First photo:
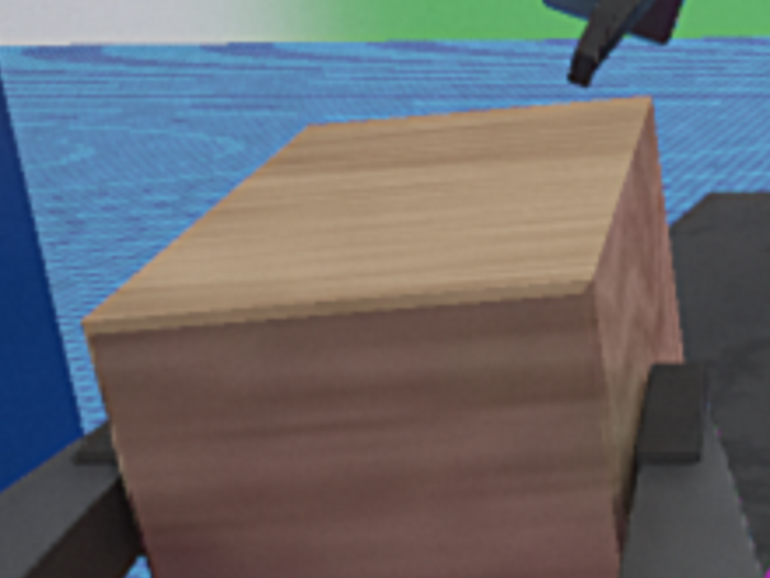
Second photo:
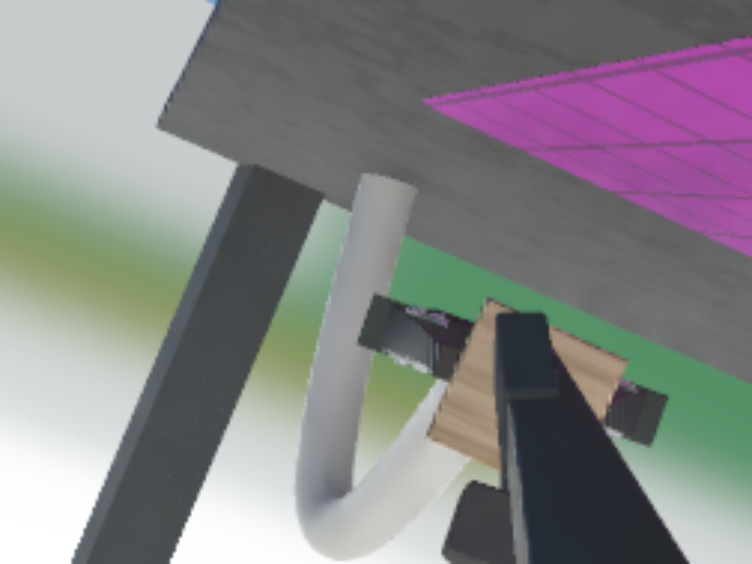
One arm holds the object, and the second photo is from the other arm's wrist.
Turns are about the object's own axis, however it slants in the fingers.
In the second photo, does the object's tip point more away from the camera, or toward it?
toward

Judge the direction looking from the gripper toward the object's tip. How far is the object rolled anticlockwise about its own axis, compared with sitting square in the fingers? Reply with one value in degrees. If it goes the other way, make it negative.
5
